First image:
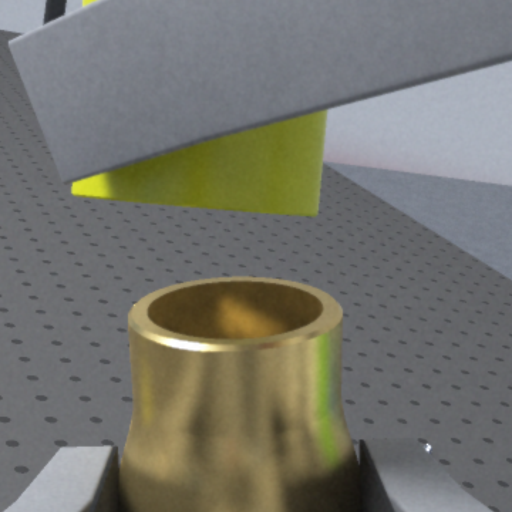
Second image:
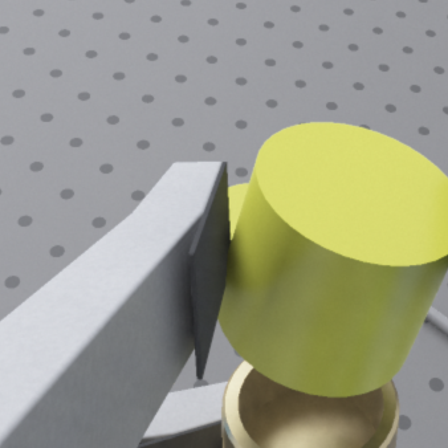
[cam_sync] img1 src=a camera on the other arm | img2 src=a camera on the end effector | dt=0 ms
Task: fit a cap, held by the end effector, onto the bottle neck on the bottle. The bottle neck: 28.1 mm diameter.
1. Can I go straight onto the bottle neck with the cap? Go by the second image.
Not yet. Swing the cap's rear end 14° left, pivoting on its leading end. Move the cap 5.4 mm closer to the camera. Then guide it straight on.
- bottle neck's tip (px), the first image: (235, 307)
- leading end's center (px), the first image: (195, 206)
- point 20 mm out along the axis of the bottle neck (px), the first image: (231, 154)
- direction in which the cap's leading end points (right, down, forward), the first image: [-0.08, 0.98, 0.15]
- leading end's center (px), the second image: (313, 315)
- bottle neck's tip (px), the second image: (311, 400)
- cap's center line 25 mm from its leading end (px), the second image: (361, 191)
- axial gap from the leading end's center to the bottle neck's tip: 13.0 mm
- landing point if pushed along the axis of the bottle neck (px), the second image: (311, 373)
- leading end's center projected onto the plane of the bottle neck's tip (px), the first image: (199, 302)
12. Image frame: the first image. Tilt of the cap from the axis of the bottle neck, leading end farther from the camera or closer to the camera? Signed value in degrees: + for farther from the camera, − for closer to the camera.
-13
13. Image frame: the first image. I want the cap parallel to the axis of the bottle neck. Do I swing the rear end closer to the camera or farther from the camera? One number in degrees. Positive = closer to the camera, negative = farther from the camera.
13
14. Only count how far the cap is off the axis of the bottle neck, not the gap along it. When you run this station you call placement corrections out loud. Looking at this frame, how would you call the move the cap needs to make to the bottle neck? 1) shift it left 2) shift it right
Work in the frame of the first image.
2
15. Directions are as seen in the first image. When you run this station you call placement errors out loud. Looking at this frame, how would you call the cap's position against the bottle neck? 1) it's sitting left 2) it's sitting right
1
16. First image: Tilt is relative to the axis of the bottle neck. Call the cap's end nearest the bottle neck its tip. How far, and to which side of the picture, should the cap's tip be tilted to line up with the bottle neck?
6° to the right
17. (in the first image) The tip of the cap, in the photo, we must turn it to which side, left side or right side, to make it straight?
right
